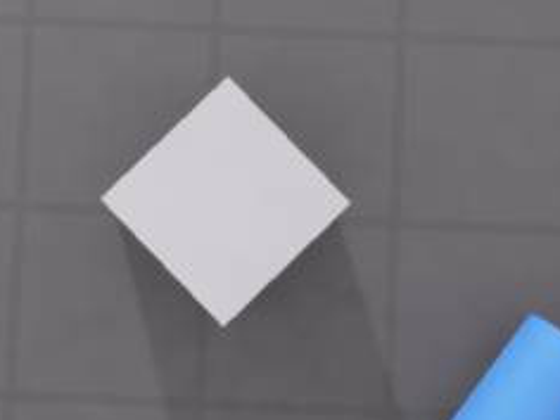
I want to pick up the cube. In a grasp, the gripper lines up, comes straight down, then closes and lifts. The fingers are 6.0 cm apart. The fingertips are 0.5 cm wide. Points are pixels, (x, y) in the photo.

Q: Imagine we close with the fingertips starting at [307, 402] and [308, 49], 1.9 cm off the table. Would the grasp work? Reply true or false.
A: false
